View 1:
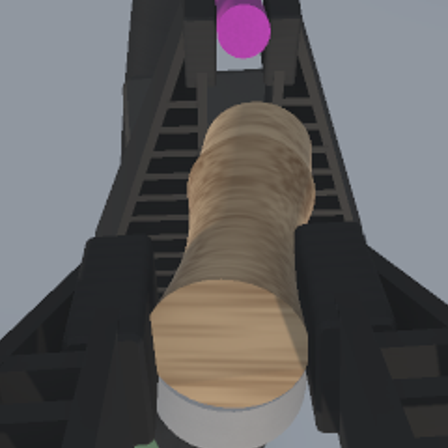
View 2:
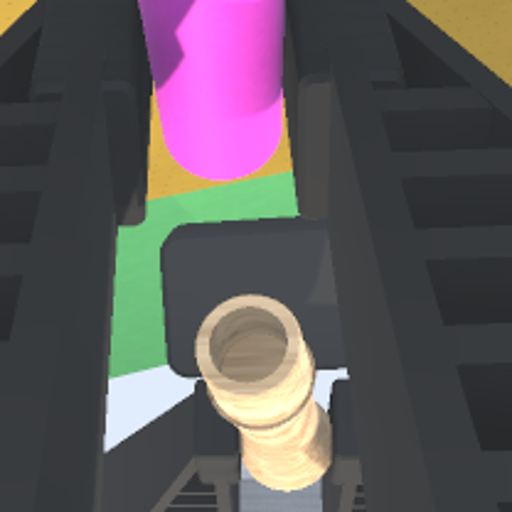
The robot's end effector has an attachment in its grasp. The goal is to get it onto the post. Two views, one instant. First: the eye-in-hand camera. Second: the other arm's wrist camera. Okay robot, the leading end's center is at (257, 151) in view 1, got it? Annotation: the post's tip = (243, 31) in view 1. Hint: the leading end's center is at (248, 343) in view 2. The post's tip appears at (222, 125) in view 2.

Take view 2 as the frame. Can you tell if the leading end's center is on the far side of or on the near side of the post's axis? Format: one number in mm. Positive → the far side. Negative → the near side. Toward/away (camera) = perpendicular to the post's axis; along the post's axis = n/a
-2.2
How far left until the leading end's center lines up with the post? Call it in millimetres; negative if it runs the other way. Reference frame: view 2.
1.1
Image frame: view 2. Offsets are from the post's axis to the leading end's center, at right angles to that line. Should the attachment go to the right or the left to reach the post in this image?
The left
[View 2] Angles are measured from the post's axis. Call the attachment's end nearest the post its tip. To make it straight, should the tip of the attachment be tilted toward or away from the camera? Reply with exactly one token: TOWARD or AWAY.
TOWARD
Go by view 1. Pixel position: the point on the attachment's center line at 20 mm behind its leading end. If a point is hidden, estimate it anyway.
(245, 225)
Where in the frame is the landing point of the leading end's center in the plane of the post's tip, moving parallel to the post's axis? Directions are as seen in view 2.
(235, 145)
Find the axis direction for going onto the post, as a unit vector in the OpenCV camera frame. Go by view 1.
[-0.04, -0.47, 0.88]
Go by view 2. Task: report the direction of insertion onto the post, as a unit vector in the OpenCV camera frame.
[-0.04, -0.51, -0.86]
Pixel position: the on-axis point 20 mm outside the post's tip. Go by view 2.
(228, 207)
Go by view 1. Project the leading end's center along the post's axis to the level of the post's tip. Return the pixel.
(238, 42)
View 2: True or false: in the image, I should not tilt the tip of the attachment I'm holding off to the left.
True
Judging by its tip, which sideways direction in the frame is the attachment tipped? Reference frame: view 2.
Left
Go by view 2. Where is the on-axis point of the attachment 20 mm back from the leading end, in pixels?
(268, 393)
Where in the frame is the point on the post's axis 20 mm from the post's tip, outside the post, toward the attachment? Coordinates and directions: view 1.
(248, 55)
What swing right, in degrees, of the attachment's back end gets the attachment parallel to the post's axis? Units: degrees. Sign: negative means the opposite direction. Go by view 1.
7.6
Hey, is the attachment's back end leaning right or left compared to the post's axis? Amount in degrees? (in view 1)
7.6° left
